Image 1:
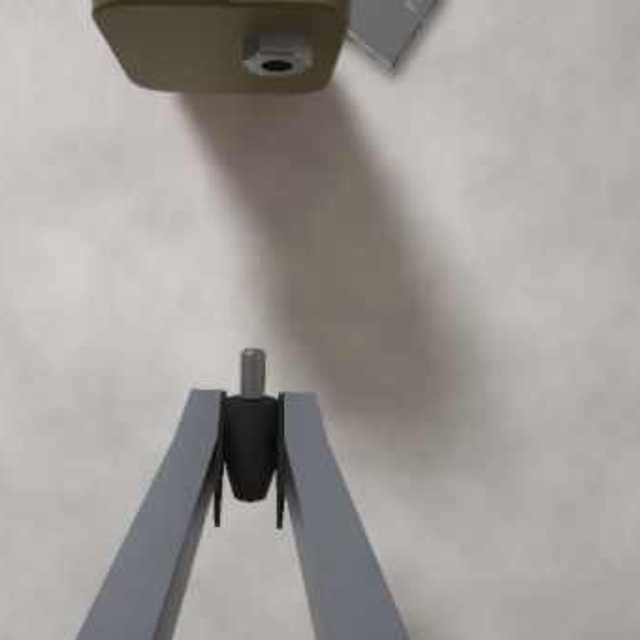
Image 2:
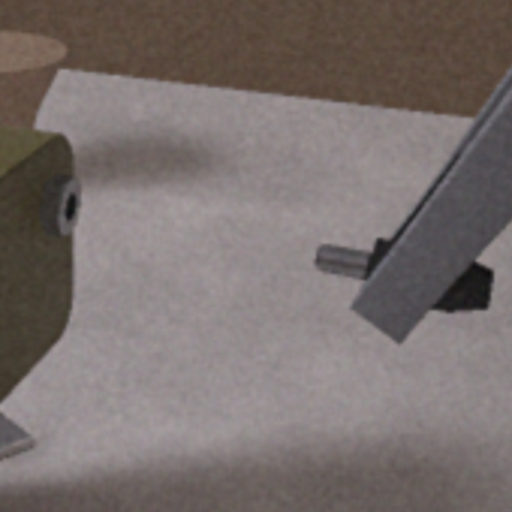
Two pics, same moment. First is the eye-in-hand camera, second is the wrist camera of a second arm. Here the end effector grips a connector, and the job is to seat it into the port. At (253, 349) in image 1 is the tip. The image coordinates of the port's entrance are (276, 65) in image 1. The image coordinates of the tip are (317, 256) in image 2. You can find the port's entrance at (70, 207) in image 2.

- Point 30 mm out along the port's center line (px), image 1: (270, 234)
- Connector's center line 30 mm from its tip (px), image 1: (250, 481)
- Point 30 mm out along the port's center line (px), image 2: (208, 227)
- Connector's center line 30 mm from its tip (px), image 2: (471, 286)
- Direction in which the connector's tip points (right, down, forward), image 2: [-0.95, -0.15, 0.27]
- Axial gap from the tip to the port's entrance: 53.1 mm
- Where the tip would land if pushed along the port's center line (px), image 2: (65, 219)
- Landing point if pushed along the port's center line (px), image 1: (262, 68)
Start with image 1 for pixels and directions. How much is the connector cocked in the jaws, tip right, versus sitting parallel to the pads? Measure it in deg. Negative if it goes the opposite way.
-1
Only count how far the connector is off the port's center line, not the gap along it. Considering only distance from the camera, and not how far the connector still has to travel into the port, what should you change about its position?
Move it closer to the camera
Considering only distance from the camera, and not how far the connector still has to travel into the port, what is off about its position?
It is too far from the camera
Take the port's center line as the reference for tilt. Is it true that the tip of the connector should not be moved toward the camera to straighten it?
Yes
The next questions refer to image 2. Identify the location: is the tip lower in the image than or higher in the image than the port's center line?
Lower
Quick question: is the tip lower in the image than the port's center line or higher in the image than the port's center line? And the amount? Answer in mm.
Lower, 2.6 mm
